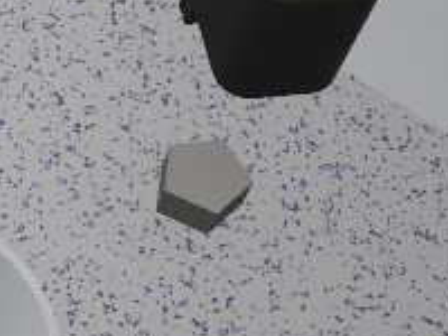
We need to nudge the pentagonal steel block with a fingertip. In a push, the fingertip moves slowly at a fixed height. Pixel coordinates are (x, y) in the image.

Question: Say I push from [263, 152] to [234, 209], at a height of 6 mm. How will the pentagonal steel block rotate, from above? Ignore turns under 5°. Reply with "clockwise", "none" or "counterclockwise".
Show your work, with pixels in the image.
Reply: In the image, it goes mostly down.
The center of mass is at [200, 184].
The push's line passes right of the center of mass.
Pushing down, right of the center of mass, turns it clockwise.
Answer: clockwise
